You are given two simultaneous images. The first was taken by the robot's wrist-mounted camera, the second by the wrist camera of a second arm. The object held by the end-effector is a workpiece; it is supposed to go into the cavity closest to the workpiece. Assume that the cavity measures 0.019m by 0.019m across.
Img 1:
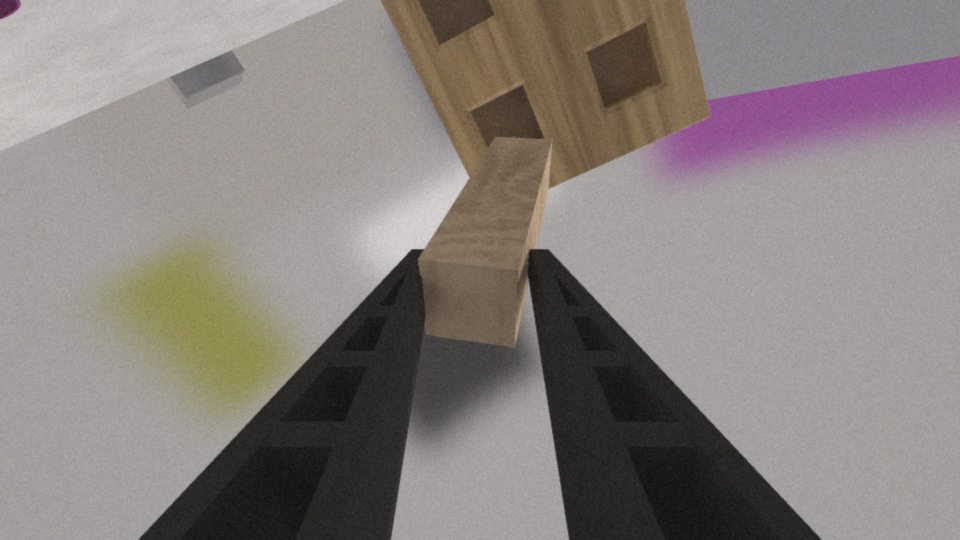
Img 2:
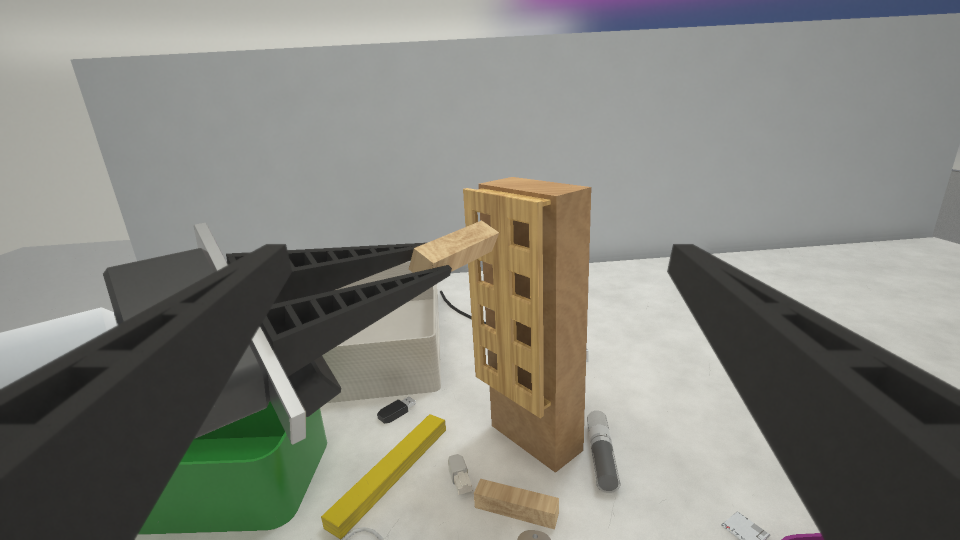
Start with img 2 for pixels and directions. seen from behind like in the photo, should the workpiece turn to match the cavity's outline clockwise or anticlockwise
anticlockwise

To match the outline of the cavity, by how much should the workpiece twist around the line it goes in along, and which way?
Anticlockwise, 26°.

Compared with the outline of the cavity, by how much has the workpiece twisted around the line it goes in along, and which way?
Clockwise, 26°.

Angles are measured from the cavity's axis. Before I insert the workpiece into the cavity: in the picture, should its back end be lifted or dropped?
Lifted

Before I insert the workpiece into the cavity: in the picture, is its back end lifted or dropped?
Dropped

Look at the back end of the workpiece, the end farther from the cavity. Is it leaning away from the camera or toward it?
Toward it

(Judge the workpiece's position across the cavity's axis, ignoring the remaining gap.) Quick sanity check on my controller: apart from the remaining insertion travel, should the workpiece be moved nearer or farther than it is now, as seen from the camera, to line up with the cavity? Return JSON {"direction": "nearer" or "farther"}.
{"direction": "farther"}

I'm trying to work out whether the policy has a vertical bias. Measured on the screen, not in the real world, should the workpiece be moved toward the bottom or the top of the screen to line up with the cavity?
Bottom

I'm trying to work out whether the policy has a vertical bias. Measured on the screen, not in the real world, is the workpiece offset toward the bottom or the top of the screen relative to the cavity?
Top

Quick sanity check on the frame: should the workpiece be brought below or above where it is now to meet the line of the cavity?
Below
